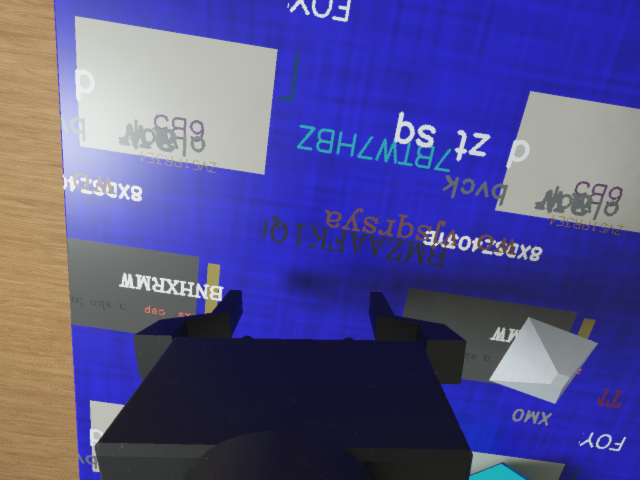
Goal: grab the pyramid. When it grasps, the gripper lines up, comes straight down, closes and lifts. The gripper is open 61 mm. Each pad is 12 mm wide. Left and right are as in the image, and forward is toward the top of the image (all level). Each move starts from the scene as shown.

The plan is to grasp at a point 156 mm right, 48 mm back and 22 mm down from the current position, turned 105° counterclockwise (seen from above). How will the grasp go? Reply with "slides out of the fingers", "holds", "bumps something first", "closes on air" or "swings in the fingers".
slides out of the fingers

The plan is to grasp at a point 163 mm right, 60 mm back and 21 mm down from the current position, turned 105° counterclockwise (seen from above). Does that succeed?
No.

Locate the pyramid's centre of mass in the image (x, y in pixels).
[547, 367]
